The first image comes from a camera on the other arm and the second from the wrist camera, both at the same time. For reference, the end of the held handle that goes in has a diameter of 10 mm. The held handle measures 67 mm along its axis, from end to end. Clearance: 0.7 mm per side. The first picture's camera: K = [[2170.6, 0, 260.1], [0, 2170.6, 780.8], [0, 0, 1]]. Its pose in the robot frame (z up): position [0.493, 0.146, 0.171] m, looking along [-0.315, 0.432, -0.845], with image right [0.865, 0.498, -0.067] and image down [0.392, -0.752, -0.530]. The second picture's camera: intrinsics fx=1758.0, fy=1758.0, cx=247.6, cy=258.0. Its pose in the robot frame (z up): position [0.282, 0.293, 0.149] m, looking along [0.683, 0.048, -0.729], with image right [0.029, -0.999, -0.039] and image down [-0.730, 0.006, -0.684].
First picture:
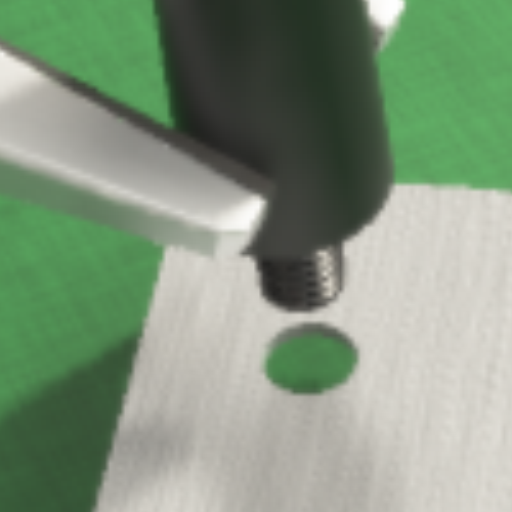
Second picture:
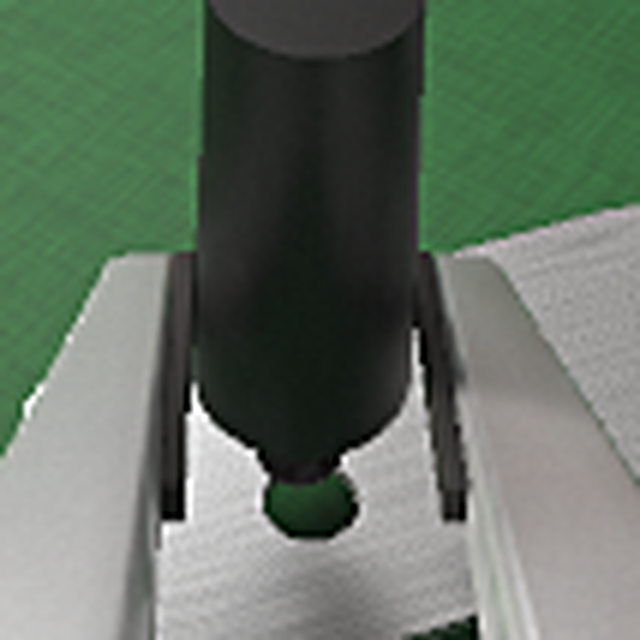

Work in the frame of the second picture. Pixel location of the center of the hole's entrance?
[311, 500]

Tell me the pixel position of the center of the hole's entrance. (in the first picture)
[309, 358]

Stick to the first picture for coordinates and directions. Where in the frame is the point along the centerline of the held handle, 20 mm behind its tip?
[282, 147]

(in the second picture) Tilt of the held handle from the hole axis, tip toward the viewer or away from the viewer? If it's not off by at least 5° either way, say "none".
none

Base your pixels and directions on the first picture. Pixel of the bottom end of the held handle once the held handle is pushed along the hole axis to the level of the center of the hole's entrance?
[308, 348]

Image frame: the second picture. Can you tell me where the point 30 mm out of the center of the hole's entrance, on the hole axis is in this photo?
[307, 329]

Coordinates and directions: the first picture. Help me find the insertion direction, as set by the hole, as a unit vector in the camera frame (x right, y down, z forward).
[0.07, 0.53, 0.85]

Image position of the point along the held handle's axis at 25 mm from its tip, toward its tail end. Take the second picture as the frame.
[303, 308]

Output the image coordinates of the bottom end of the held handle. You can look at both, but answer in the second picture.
[298, 451]

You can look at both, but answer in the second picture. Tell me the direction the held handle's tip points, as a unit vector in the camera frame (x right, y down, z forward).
[0.00, 0.65, 0.76]

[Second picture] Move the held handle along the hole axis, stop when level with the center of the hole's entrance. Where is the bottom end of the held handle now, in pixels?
[300, 507]

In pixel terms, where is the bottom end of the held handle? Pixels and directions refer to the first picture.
[303, 283]

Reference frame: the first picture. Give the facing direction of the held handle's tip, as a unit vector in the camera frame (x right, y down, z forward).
[0.13, 0.52, 0.85]

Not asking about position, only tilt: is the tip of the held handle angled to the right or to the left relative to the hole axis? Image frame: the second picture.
left

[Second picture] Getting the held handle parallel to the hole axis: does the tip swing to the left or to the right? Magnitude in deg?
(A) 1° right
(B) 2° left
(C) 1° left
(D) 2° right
D
